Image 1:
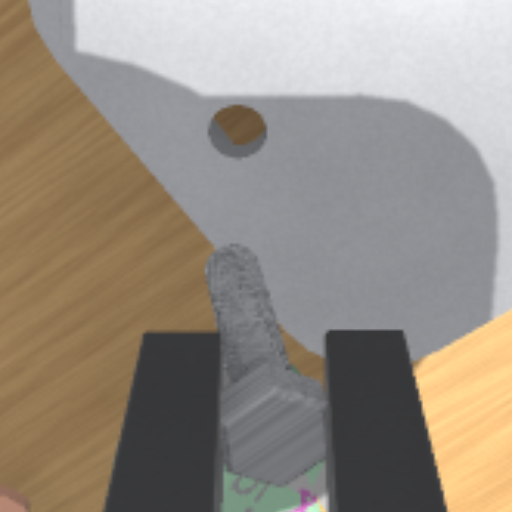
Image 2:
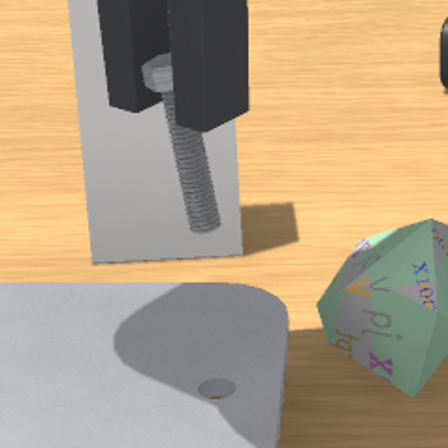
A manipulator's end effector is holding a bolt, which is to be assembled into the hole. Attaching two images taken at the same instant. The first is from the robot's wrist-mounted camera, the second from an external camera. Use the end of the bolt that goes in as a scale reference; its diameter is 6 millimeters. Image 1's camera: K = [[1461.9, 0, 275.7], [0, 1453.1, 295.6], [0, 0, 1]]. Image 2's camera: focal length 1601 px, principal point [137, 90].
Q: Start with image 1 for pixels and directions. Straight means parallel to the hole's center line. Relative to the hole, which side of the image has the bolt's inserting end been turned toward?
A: Left
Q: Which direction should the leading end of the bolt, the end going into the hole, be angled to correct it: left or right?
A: right
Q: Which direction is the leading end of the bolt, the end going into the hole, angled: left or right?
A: left
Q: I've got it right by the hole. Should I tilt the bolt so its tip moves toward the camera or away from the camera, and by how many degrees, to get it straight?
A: Tip toward the camera, 3°
